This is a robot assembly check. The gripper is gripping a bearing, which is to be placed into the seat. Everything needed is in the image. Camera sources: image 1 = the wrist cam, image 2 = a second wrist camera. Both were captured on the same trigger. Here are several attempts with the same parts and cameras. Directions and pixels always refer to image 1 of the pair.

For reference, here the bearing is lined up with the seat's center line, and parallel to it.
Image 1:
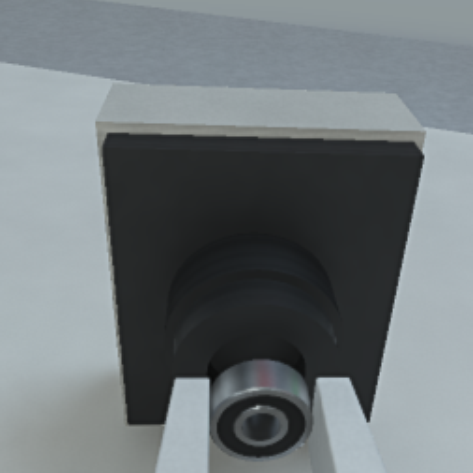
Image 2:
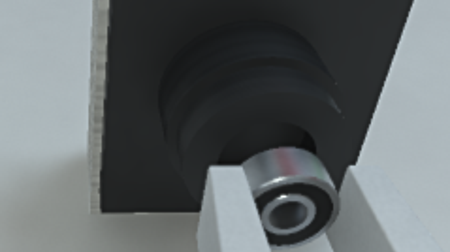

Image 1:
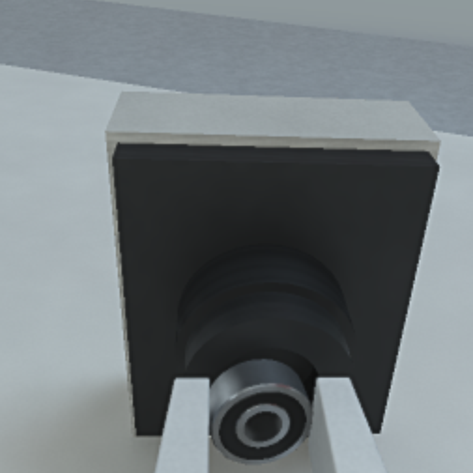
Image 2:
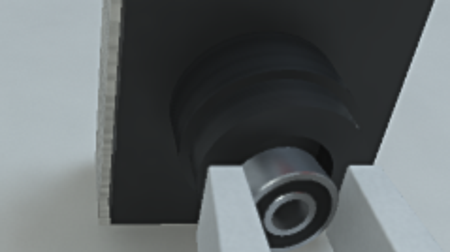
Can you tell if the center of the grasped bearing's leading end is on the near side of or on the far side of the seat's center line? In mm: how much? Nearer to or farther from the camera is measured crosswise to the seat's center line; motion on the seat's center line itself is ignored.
1 mm to the near side

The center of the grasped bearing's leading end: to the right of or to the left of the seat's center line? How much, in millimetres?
3 mm left

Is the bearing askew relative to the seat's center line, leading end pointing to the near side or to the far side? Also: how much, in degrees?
4° to the far side
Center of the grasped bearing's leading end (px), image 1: (255, 400)

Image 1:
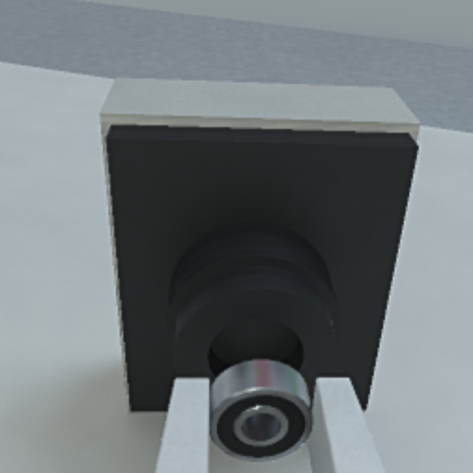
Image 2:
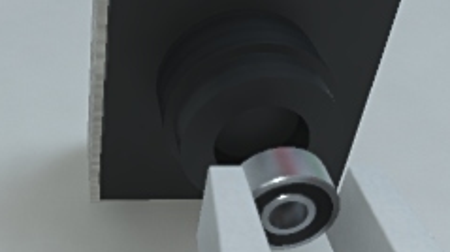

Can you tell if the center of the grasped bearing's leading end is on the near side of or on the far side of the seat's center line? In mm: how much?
0 mm

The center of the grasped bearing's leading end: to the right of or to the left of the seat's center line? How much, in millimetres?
0 mm

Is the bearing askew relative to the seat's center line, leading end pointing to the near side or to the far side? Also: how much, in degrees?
0°
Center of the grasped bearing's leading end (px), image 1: (258, 397)

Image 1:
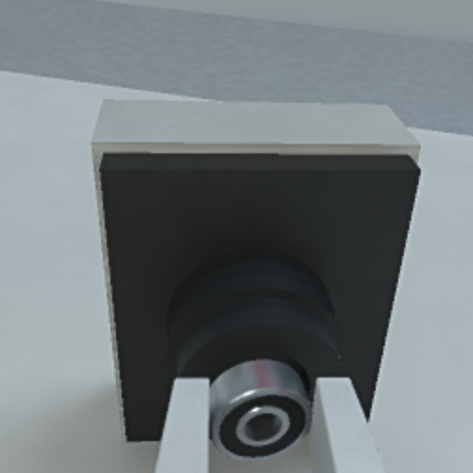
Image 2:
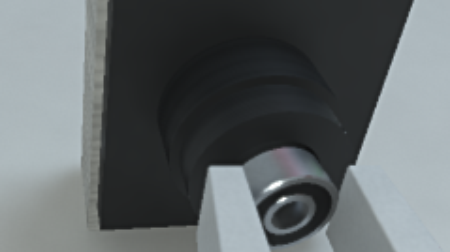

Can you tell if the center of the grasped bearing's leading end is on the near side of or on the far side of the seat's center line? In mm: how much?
3 mm to the near side

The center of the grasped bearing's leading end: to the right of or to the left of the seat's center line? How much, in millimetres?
1 mm left

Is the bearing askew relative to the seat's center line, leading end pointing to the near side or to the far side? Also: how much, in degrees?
1° to the near side
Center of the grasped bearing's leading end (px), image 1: (254, 397)
